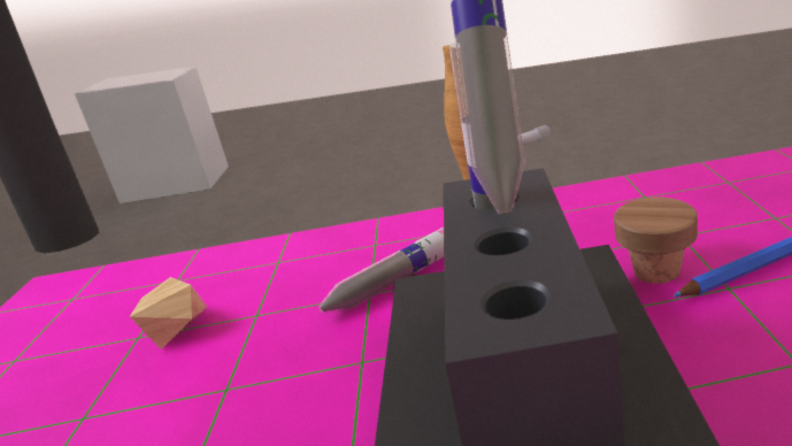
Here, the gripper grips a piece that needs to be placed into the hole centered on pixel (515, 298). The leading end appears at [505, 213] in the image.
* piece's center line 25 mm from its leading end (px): [493, 127]
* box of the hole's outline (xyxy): [484, 282, 545, 316]
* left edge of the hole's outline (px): [484, 303]
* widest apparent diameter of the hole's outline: 61 px
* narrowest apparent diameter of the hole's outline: 33 px
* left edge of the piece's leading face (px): [498, 214]
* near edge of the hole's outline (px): [517, 316]
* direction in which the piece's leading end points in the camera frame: [0.14, 0.98, -0.12]
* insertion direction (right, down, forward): [0.11, 0.91, 0.40]
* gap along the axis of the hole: 18.4 mm
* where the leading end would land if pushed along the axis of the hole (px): [512, 269]
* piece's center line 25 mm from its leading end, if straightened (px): [493, 128]
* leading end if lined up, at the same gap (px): [506, 238]
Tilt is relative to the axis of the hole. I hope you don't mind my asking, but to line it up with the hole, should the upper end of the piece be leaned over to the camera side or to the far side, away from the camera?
Camera side
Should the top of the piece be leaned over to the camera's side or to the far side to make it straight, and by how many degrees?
To the camera's side, 30 degrees.
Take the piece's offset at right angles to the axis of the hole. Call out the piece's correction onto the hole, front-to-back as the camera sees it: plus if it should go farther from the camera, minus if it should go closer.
-15.7 mm
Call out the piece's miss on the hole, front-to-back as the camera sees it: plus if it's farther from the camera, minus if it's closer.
+15.7 mm
